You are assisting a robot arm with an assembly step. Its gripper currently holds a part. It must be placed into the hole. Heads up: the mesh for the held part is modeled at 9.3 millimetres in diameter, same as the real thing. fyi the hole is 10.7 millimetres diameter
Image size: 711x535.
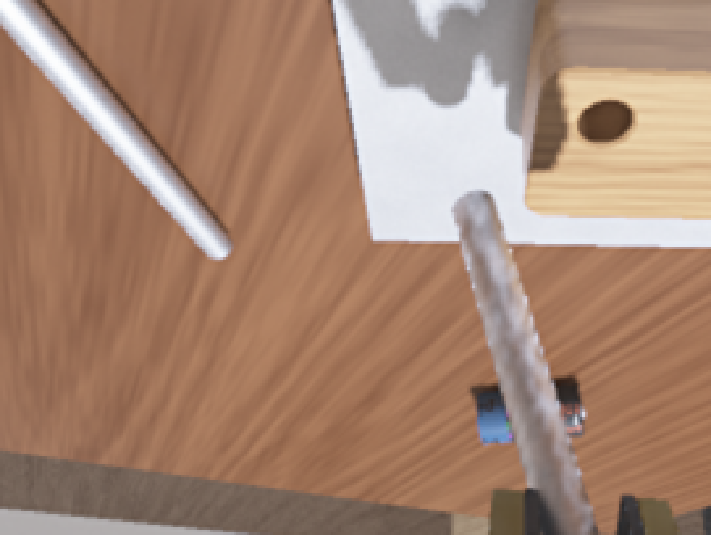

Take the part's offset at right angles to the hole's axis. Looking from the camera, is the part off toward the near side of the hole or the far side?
Far side
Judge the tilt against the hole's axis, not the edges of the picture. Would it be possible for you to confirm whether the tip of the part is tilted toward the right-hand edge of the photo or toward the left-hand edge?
It is tilted toward the left-hand edge.
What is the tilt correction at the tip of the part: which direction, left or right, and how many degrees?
Right, 13°
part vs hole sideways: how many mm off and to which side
26.5 mm, left
